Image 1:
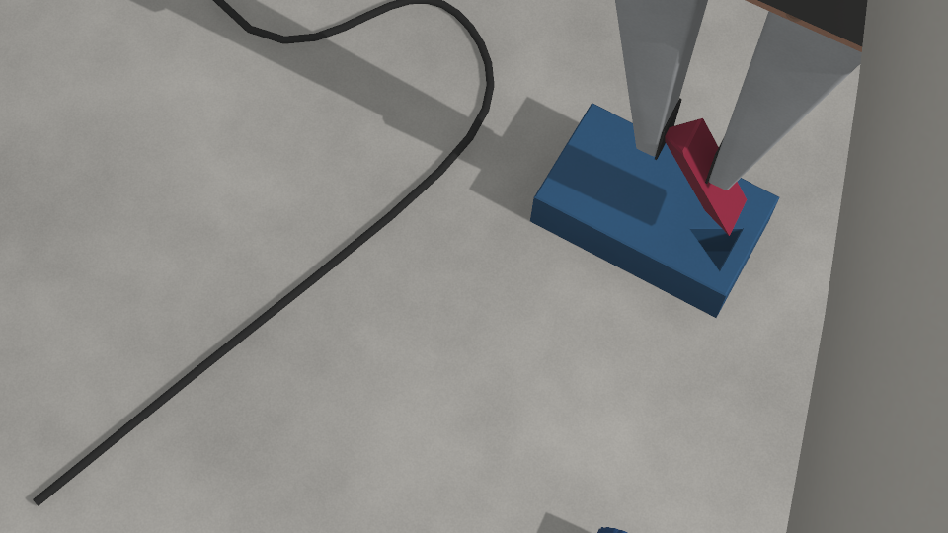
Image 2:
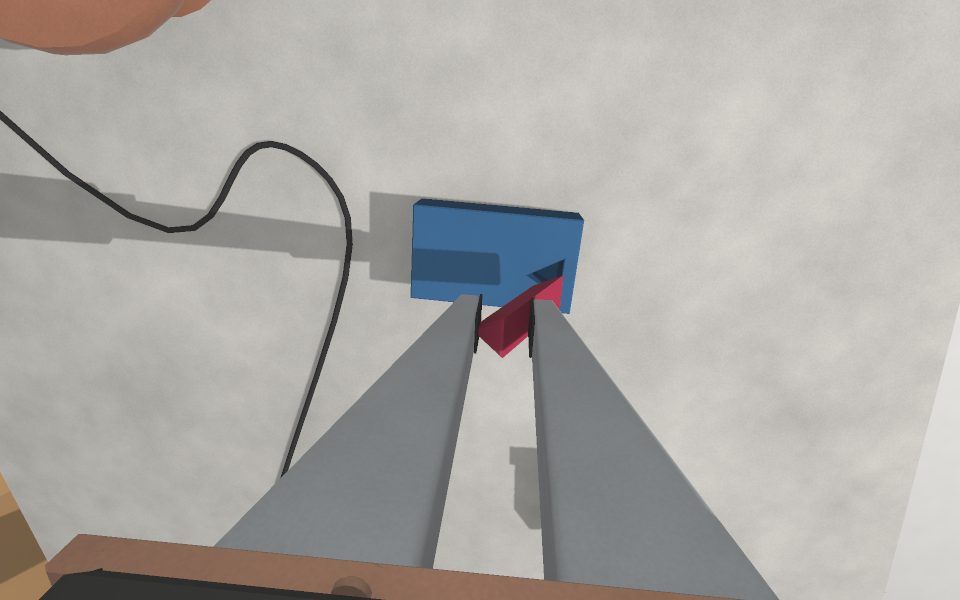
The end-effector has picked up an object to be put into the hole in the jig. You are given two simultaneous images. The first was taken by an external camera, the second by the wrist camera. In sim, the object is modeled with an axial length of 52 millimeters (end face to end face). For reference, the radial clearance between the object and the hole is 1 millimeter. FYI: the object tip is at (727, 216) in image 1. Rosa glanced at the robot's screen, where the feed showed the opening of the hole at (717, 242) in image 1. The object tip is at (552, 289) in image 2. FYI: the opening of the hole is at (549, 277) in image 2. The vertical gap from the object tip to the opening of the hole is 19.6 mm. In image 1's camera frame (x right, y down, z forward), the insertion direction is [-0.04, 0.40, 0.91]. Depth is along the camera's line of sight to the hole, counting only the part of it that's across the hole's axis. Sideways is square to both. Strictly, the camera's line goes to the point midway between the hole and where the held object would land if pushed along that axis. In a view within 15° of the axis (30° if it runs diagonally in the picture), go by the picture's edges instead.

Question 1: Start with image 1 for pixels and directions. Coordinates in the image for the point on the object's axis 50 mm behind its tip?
(682, 136)
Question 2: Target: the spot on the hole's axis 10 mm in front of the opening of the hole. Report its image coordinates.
(721, 230)
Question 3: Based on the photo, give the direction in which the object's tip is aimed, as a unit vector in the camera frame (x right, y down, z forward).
[0.41, 0.50, 0.76]
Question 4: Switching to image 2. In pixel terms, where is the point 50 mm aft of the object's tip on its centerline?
(493, 334)
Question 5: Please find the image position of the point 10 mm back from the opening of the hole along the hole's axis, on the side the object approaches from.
(551, 284)
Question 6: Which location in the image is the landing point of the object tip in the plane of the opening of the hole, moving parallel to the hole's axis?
(549, 276)
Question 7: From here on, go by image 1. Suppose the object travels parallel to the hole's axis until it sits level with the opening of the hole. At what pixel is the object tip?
(718, 240)
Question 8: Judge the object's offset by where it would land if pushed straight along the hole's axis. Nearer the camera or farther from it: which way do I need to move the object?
Nearer the camera.
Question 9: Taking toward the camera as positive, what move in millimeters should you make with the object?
1 mm
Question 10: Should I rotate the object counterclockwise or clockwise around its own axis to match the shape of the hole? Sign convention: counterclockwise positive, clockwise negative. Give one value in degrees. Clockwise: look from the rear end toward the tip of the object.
-2
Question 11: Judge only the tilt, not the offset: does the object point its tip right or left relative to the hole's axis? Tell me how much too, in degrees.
right, 28°
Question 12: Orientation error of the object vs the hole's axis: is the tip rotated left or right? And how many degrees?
right, 28°
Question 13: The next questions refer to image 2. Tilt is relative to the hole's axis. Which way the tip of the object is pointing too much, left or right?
It points too much to the right.
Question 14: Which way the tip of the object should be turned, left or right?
It should be turned to the left.
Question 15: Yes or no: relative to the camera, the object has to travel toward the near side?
No
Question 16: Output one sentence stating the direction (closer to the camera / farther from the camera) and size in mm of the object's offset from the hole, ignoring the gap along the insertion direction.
The object is 1 mm closer to the camera.
